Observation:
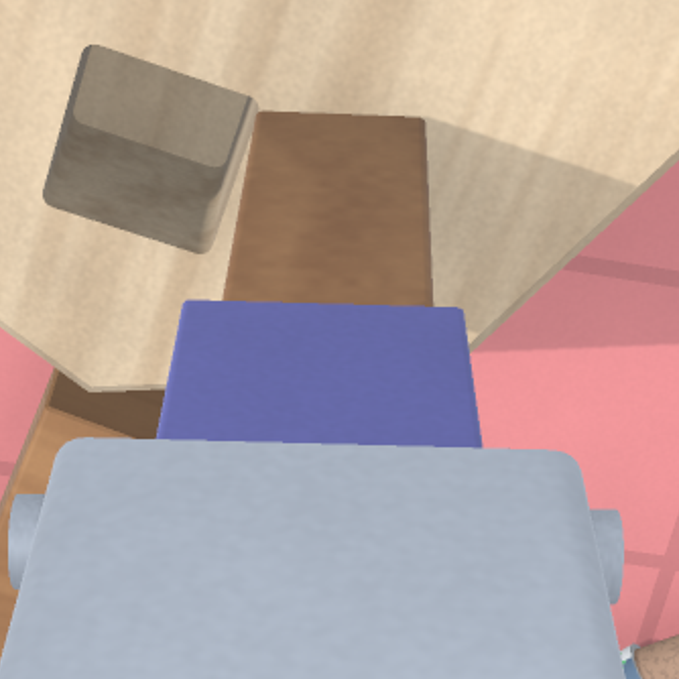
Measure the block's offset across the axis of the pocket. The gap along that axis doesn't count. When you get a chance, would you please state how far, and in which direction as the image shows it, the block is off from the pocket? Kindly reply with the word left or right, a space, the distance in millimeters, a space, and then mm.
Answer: right 21 mm

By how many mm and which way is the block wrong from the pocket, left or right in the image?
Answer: 21 mm right

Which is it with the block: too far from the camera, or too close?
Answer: Too far from the camera, 1 mm.

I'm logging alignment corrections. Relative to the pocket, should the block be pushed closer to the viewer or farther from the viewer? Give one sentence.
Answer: It should be pushed closer to the viewer.

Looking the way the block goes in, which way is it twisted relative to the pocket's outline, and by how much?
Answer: Counterclockwise, 17.9°

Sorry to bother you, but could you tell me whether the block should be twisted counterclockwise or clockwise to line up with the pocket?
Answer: Clockwise
